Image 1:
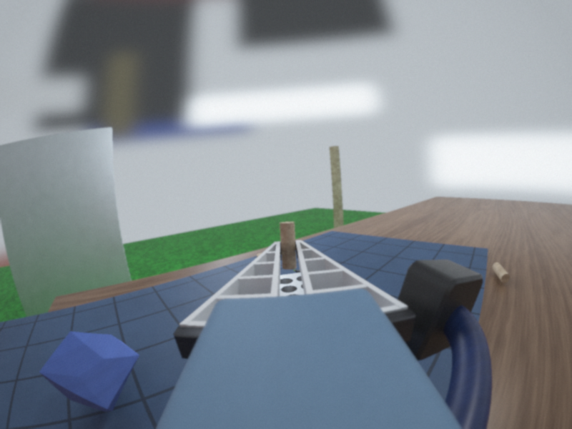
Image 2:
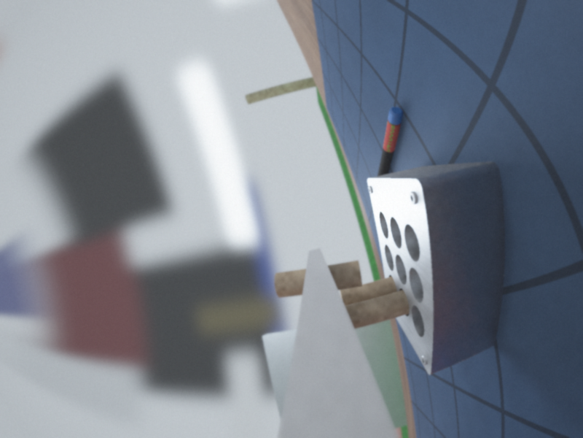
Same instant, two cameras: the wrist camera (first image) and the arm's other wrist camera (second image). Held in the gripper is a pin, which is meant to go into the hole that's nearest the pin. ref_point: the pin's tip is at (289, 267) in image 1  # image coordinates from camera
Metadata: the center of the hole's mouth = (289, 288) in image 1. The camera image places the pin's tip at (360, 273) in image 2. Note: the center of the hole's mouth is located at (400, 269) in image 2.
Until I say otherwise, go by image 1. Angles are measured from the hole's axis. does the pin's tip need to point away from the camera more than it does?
yes
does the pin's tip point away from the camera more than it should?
no
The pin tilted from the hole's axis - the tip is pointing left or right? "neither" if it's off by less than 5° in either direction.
neither
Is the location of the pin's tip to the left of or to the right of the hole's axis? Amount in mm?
right, 1.7 mm
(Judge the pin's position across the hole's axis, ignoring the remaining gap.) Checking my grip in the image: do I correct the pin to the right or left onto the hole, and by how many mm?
Left, 1.7 mm
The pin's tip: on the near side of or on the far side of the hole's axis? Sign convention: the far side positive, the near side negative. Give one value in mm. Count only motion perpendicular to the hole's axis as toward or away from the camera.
3.0
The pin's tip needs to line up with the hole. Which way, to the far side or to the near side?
near side
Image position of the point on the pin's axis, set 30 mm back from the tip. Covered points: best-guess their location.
(287, 230)
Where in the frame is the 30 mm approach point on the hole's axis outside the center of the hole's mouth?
(286, 253)
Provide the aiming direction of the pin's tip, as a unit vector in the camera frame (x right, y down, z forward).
[0.05, 1.00, 0.04]
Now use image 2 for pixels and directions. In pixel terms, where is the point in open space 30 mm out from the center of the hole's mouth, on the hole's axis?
(332, 287)
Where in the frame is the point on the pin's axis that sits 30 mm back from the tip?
(291, 283)
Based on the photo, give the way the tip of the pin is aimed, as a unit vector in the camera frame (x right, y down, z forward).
[0.96, -0.18, -0.19]
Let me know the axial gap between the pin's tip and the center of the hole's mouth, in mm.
17.3 mm
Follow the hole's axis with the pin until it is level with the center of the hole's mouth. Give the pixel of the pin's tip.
(398, 262)
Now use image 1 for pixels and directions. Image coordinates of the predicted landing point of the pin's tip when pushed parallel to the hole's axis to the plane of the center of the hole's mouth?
(290, 287)
